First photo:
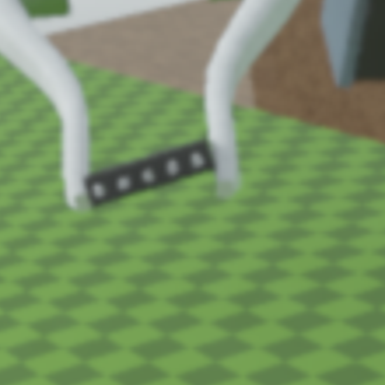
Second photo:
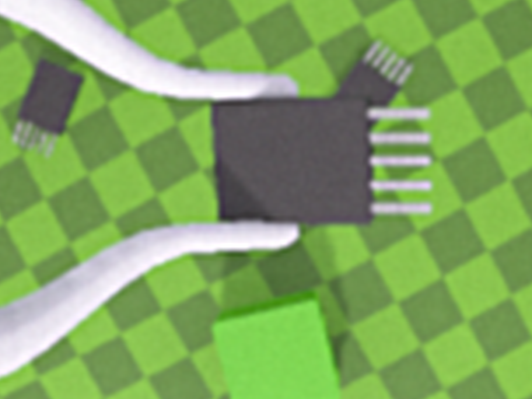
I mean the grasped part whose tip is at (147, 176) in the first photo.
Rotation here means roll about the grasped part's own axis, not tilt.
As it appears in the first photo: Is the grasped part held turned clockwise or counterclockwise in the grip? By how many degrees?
Counterclockwise, 12°

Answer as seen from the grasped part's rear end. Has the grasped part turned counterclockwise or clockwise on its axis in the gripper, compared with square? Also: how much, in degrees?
Clockwise, 12°

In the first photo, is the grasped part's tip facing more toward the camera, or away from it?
Toward

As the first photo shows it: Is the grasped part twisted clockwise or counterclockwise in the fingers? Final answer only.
Counterclockwise

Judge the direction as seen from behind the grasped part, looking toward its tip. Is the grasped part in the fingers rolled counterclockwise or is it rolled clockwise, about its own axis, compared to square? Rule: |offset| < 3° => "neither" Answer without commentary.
Clockwise
